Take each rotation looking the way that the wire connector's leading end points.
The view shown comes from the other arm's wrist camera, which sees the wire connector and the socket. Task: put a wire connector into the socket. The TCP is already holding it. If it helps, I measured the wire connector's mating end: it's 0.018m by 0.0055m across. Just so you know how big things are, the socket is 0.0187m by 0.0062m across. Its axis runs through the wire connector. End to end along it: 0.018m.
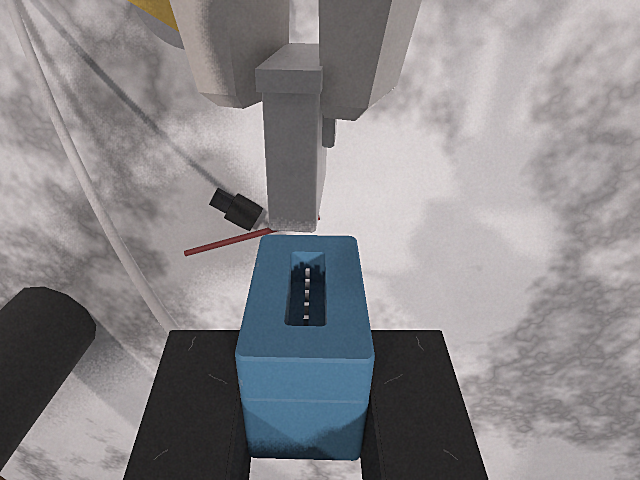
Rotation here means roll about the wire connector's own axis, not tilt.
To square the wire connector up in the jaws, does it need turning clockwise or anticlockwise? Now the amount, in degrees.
Clockwise, 17 degrees
